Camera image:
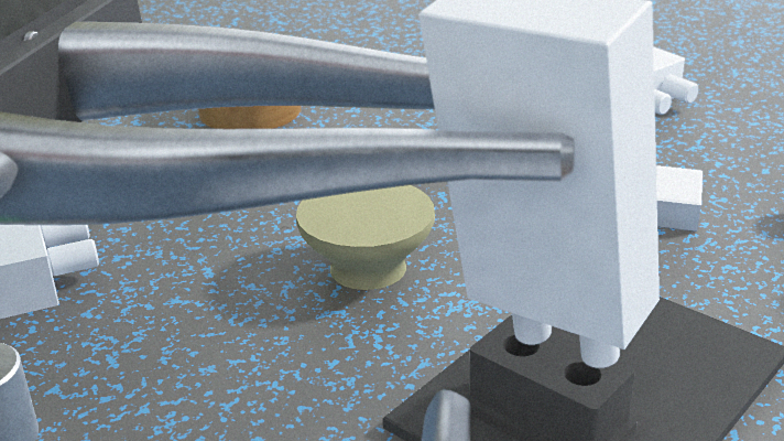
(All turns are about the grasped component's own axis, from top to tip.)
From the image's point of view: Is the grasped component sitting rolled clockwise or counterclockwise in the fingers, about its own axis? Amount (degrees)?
25° clockwise
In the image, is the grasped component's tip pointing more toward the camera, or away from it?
away
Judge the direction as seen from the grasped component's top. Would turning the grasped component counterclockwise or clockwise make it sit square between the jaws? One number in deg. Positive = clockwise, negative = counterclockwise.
-25
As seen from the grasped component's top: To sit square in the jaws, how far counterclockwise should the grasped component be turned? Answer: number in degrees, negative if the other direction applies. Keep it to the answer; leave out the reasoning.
25
